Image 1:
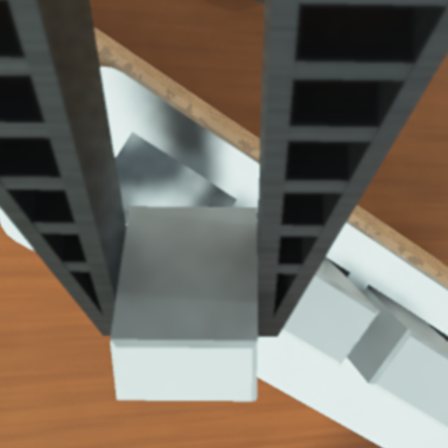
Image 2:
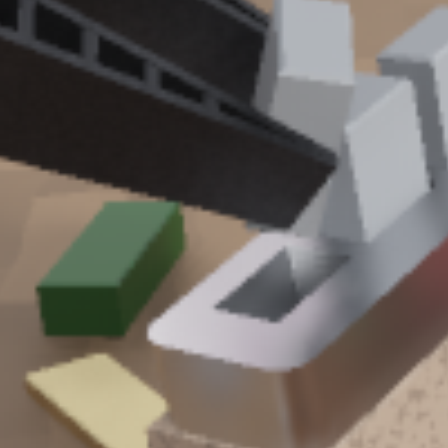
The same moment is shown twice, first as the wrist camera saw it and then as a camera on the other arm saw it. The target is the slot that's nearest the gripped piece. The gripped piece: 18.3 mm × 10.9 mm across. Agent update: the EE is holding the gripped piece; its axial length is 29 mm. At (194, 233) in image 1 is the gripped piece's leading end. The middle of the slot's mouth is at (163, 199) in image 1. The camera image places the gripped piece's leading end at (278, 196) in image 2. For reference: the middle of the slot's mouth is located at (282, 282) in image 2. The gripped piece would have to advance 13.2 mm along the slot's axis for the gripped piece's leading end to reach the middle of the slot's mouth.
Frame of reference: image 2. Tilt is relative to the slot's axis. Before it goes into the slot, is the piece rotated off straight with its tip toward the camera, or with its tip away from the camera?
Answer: It's rotated with its tip away from the camera.

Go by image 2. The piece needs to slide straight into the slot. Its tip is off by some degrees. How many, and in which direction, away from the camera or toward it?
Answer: 16 degrees, away from the camera.

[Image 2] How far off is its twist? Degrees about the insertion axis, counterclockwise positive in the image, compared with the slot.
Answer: +37

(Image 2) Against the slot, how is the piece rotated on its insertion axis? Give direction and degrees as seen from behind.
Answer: Anticlockwise 37°

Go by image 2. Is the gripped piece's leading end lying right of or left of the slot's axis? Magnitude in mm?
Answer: 2 mm right

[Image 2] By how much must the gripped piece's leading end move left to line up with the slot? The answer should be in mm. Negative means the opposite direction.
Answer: 2

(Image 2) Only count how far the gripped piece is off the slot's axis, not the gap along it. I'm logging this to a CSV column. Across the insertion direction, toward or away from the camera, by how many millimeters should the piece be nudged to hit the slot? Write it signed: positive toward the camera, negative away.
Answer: 2

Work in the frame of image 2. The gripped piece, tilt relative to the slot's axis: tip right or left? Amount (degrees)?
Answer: 19° left

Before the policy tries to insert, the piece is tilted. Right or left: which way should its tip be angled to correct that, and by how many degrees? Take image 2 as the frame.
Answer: Right, 19 degrees

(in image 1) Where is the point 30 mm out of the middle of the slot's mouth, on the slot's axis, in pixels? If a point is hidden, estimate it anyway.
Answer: (199, 256)

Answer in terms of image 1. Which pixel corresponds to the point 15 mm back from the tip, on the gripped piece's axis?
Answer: (190, 300)

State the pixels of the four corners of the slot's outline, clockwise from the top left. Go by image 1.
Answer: (132, 131), (237, 199), (193, 264), (87, 200)

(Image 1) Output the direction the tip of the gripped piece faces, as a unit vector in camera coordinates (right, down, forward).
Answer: [-0.01, -0.68, 0.73]

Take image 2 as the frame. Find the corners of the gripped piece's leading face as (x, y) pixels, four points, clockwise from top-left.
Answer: (247, 155), (307, 163), (311, 238), (248, 230)

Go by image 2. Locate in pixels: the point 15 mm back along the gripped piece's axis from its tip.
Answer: (297, 116)

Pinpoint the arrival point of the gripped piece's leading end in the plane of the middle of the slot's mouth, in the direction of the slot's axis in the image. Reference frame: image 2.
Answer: (294, 273)

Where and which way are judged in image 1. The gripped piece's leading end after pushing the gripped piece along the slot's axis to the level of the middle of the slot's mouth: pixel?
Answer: (179, 210)

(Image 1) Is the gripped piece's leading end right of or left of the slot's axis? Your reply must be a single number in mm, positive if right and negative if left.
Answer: 2

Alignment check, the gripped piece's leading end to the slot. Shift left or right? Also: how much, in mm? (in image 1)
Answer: 2 mm left
